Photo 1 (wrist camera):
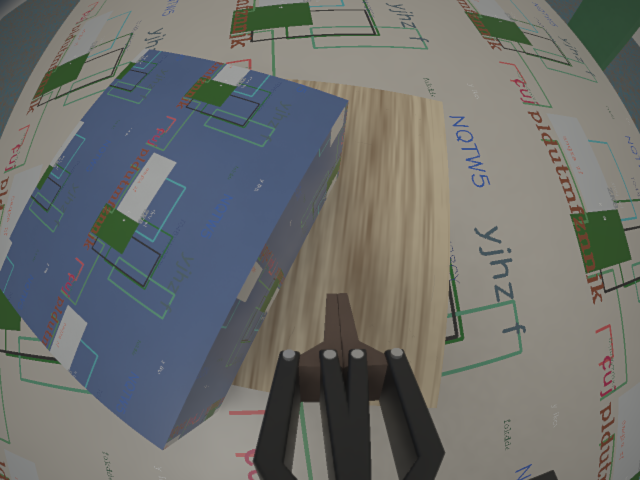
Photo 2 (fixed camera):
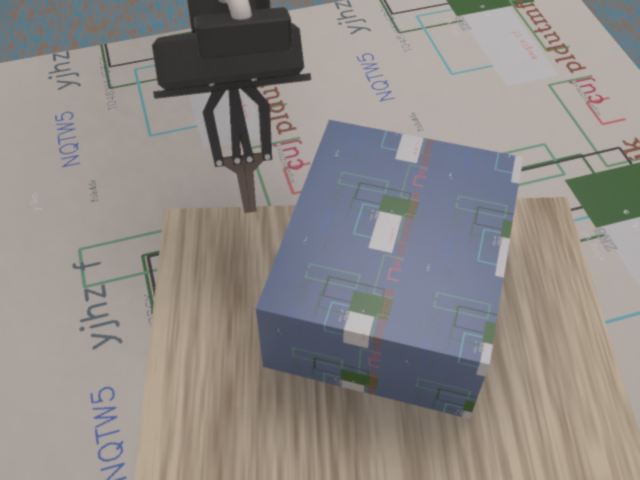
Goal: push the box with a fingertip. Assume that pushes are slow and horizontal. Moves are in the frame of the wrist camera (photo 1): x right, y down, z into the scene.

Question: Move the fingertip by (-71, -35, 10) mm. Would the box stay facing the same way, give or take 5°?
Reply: Yes

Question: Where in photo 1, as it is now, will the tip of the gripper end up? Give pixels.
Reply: (207, 242)
